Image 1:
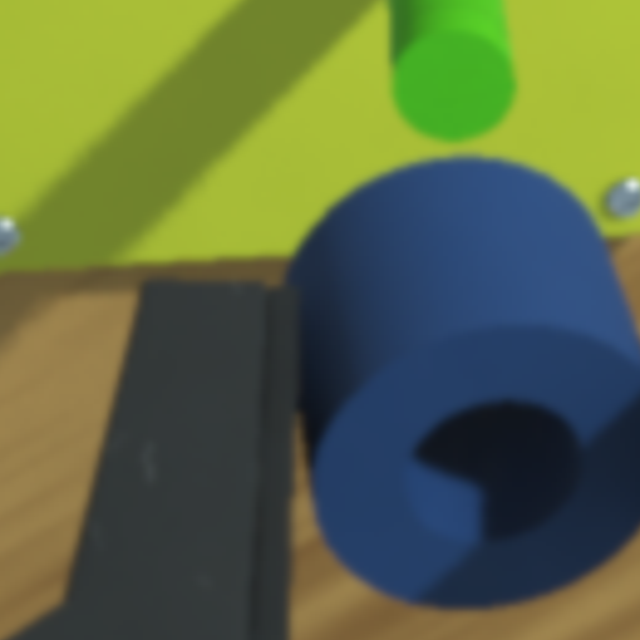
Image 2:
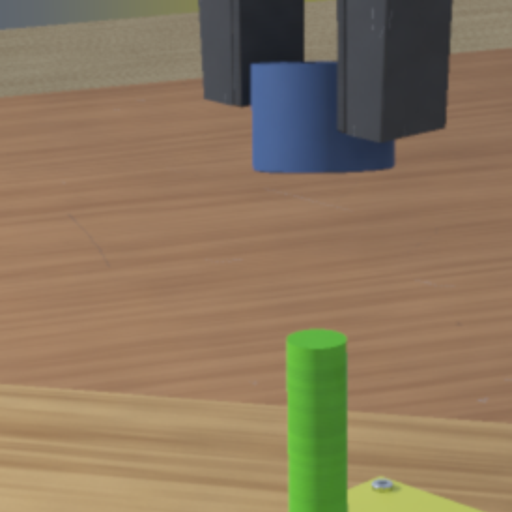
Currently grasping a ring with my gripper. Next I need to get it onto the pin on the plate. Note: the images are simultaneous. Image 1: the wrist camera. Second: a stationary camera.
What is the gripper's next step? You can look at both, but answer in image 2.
Swing the ring's rear end 11° towards the camera, pivoting on its leading end. Shift the ring 2 mm left and 1 mm away from the camera. Then slide it straight on.
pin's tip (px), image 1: [453, 86]
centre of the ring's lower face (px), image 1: [445, 291]
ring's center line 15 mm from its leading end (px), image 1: [484, 433]
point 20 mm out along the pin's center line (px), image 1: [465, 205]
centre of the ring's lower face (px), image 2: [323, 168]
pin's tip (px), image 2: [316, 338]
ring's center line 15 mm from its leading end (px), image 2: [322, 83]
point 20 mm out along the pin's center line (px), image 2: [315, 232]
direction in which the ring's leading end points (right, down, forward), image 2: [0.03, 0.99, 0.13]
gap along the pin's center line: 32 mm
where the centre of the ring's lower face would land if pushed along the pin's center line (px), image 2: [325, 341]
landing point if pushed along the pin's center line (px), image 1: [429, 87]
